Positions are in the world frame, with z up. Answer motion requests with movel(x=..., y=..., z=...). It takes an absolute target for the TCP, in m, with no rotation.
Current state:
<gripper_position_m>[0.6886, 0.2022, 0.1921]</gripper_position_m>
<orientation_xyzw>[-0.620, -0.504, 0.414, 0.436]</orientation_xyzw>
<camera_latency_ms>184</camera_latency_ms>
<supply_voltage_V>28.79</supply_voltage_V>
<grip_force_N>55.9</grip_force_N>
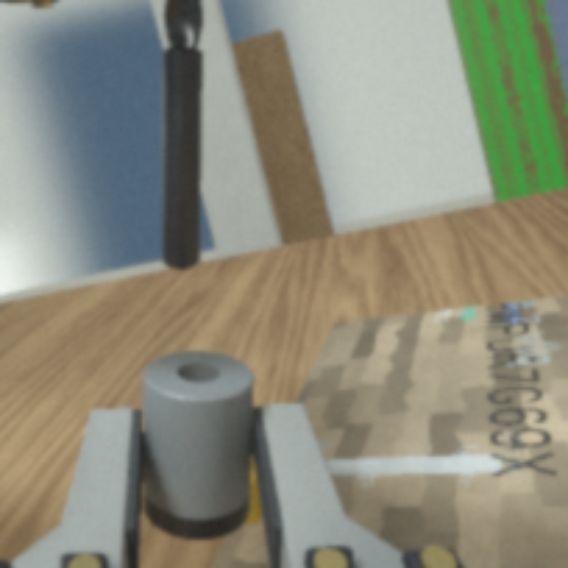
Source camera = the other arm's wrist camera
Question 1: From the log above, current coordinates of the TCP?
[0.6886, 0.2022, 0.1921]
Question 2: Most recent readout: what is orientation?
[-0.620, -0.504, 0.414, 0.436]
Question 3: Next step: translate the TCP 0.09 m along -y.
movel(x=0.6886, y=0.1122, z=0.1921)
